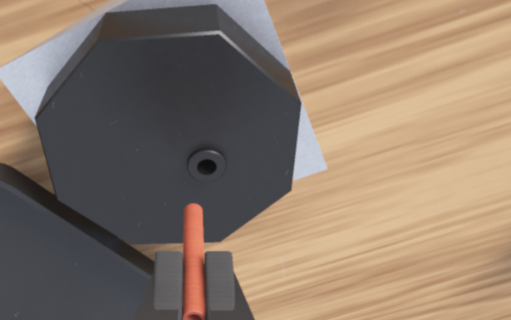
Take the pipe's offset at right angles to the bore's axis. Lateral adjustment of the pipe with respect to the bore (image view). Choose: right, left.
Right

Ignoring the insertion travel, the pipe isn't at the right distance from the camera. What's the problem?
It's too far from the camera.

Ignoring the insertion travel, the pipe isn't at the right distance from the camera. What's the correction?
Bring it closer to the camera.

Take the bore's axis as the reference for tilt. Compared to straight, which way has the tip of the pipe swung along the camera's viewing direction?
Away from the camera

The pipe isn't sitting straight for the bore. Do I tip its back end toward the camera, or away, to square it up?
Away
